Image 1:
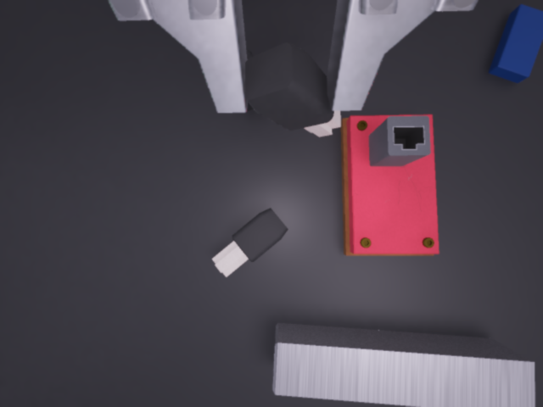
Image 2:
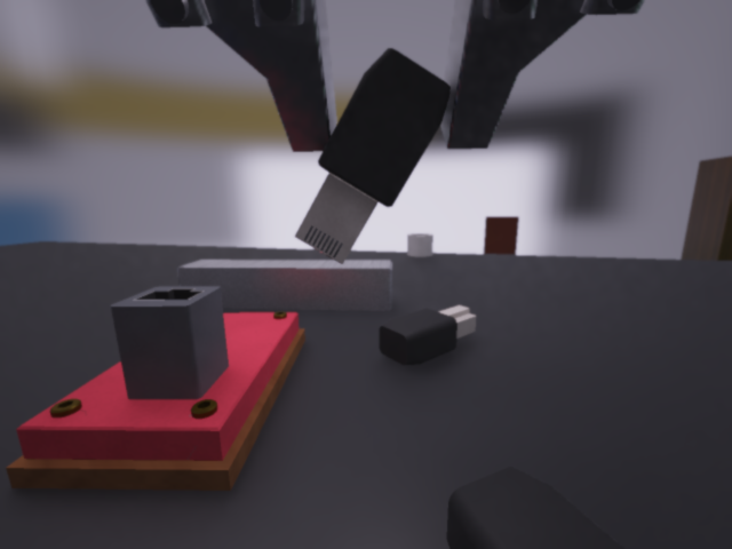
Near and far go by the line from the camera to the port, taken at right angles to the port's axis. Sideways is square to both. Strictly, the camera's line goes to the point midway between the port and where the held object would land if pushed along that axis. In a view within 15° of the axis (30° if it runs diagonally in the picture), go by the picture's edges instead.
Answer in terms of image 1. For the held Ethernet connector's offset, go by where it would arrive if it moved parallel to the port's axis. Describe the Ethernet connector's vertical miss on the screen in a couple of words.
Too far up
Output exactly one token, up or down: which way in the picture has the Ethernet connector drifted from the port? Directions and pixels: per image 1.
up
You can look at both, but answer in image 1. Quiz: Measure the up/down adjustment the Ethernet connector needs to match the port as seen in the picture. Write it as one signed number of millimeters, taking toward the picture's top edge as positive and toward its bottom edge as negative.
-2.1 mm
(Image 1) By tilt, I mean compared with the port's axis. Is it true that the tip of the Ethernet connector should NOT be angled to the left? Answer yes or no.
no
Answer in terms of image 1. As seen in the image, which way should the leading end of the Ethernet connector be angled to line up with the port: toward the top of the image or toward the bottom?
bottom
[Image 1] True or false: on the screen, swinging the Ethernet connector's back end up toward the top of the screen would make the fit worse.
False
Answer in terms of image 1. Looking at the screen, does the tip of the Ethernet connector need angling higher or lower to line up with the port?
Lower
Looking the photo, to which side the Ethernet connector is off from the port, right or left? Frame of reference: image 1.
Left
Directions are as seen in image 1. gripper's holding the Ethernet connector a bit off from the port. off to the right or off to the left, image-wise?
to the left
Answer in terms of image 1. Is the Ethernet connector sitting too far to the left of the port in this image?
Yes
